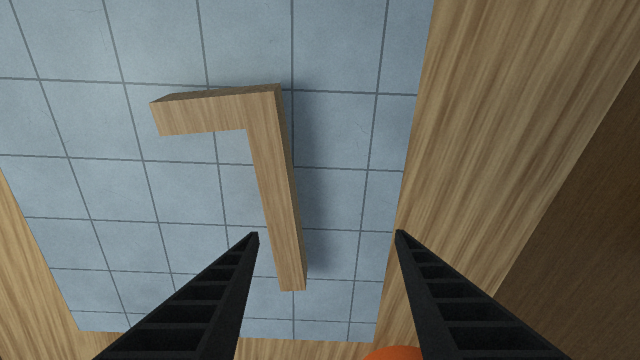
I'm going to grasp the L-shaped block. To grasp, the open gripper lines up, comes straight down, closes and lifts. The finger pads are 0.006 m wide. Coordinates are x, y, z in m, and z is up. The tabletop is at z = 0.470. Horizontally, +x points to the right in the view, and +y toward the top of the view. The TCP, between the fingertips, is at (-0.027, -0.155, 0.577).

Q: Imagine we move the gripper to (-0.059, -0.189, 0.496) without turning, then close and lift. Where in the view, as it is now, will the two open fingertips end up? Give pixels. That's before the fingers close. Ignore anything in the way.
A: (239, 204) and (319, 203)

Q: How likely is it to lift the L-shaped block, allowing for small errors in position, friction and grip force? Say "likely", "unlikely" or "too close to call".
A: too close to call

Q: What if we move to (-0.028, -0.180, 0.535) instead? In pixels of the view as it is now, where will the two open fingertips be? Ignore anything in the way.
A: (274, 227) and (372, 226)

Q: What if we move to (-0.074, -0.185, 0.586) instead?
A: (155, 303) and (283, 302)

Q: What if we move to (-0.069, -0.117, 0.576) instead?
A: (136, 153) and (290, 149)

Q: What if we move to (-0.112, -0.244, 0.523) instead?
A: (166, 288) and (245, 288)

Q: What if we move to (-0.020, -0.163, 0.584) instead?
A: (273, 265) and (412, 263)

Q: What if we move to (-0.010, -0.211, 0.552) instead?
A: (305, 290) and (404, 289)

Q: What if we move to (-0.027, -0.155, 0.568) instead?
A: (262, 225) and (390, 223)
